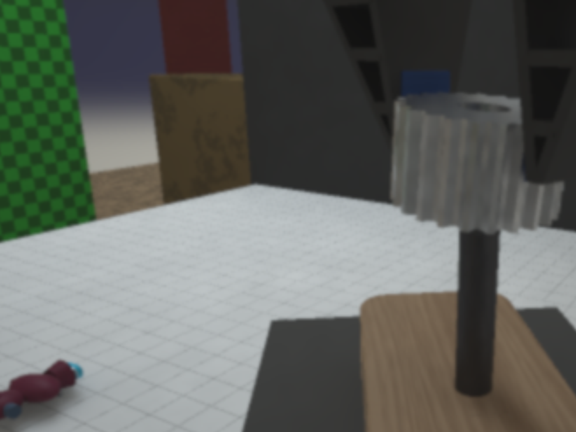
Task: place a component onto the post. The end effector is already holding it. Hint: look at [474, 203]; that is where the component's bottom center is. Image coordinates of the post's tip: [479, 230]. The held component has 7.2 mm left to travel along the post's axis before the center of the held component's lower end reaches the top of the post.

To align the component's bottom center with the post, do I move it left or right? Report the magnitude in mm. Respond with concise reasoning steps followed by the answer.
Bottom at [474, 203], post at [479, 230]
Gap along the axis ≈ 7.2 mm
Pushed straight on, it lands at [473, 231]
Its miss has a component of 6.2 px left
Scale that way ≈ 4.07 px/mm
Offset = 6.2 / 4.07 = 1.5 mm
Answer: right, 1.5 mm

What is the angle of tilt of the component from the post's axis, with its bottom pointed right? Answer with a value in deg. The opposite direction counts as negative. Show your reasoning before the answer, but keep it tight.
Bottom at [474, 203]
20 mm back along its center line: [483, 120]
If it were straight, that would be at [477, 119]
The difference has a component of 5.6 px right
At about 4.35 px/mm, that's 5.6 / 4.35 = 1.3 mm
Its upper end leans asin(1.3 / 20) = 4° that way, so its bottom points left
Answer: -4

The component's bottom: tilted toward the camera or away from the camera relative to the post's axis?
away
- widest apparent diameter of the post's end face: 41 px
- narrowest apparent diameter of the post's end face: 11 px
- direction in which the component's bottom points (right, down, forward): [-0.08, 0.92, 0.38]
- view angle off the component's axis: 72 degrees
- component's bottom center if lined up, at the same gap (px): [480, 201]
